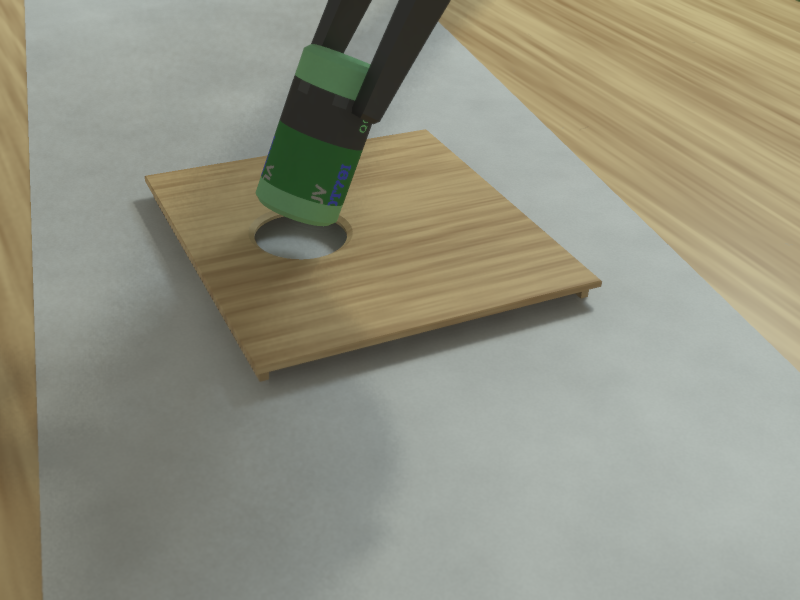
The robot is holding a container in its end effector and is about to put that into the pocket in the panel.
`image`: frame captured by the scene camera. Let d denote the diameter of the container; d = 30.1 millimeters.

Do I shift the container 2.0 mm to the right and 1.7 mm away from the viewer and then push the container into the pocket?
Not yet. Tilt the container's tail end 19 degrees to the left and 16 degrees toward the viewer, pivoting on its bottom. Then make that move, and slide it straight in.
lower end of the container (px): (294, 211)
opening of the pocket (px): (300, 231)
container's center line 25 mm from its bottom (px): (318, 144)
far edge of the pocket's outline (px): (300, 208)
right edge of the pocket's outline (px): (347, 231)
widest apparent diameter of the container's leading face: 74 px
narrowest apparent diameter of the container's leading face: 16 px
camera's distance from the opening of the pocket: 35.3 cm
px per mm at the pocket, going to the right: 2.8
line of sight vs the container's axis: 77 degrees
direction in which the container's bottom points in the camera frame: [-0.35, 0.90, 0.27]
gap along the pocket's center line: 9.3 mm
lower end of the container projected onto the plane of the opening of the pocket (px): (295, 234)
